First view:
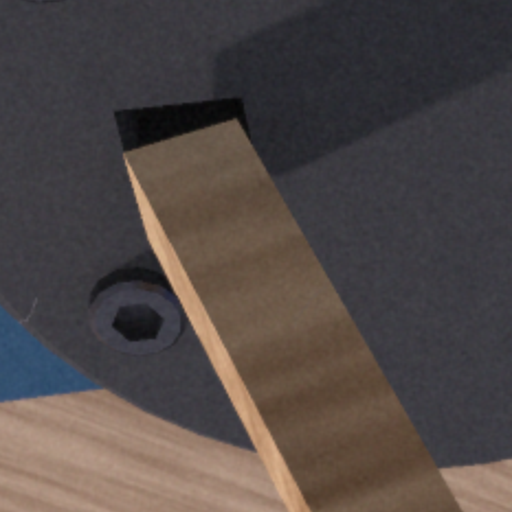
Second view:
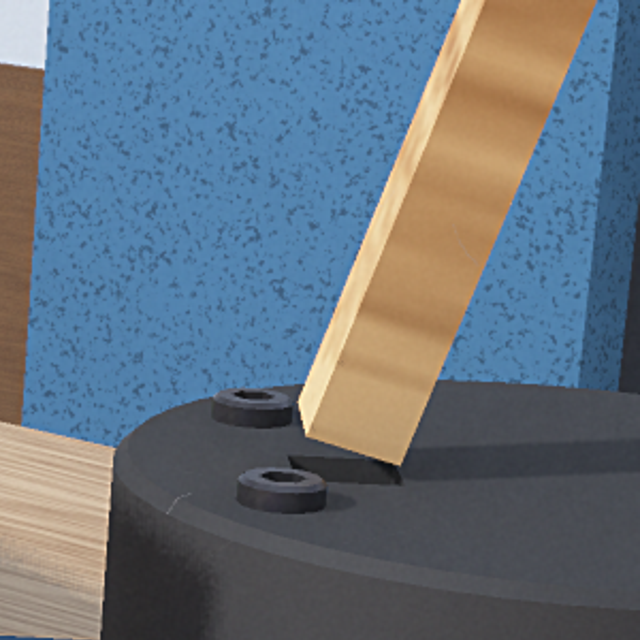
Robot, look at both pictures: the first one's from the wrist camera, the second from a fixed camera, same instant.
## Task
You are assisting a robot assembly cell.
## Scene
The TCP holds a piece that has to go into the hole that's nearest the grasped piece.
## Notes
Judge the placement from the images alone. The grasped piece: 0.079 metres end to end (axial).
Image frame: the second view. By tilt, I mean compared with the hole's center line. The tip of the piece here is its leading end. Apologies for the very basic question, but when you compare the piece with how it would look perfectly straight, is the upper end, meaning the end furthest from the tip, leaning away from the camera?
No
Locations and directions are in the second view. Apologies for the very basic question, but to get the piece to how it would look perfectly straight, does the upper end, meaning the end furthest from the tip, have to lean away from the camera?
Yes
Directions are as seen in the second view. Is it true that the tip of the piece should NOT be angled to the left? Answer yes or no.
yes
